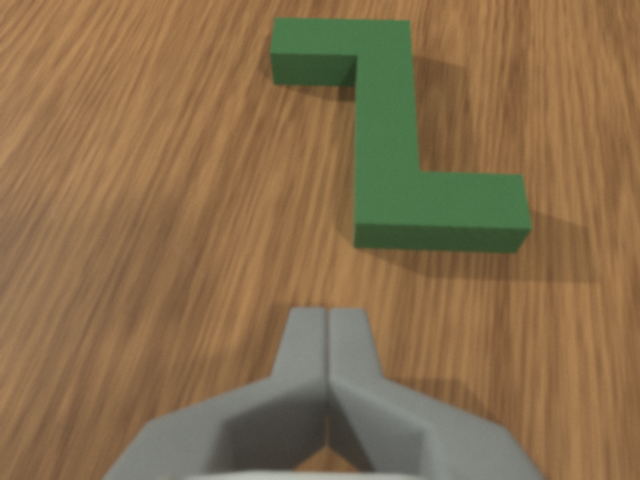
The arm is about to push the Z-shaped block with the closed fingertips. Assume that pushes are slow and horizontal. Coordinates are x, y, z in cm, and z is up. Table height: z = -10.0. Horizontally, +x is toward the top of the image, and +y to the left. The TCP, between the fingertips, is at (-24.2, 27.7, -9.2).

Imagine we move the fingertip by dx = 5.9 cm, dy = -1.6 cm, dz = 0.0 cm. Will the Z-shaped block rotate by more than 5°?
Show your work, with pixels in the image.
The push goes from (328, 341) to (382, 138).
In the image, it goes mostly up.
The center of mass is at (384, 124). Projected to the push's height, it's at (384, 119).
The push's line passes through the center of mass.
Pushing up, through the center of mass, slides it with almost no turn.
Answer: No.
